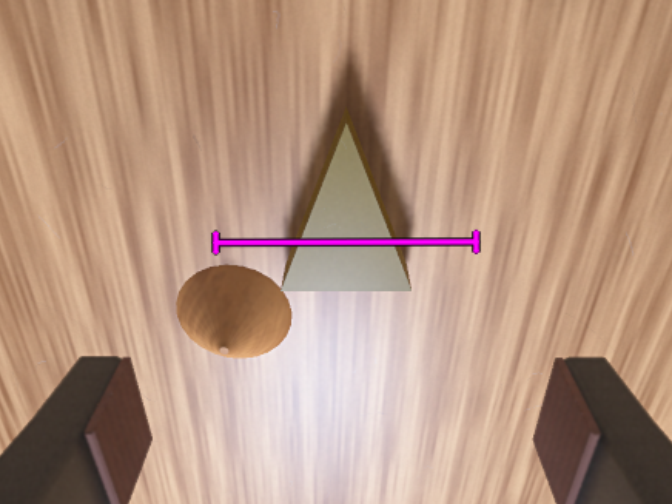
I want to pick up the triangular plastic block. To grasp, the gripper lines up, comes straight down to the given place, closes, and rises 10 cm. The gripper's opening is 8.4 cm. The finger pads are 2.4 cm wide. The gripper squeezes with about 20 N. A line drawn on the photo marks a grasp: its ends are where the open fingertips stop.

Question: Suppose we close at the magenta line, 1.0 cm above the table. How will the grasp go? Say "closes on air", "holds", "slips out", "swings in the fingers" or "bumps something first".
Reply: holds
